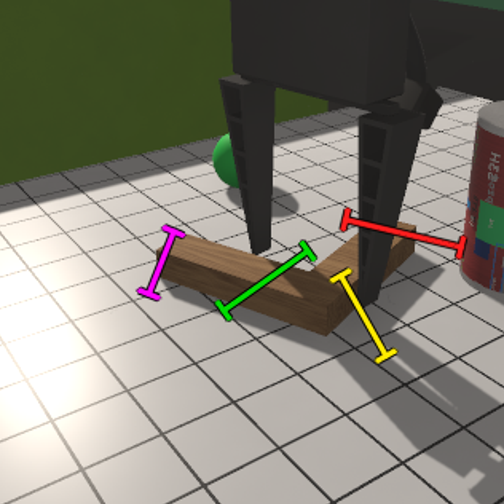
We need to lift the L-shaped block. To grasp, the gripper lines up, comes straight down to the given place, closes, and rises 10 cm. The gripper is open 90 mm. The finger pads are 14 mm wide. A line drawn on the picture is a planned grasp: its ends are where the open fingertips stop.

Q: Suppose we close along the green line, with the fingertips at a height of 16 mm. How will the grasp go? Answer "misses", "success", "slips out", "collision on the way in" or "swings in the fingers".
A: success
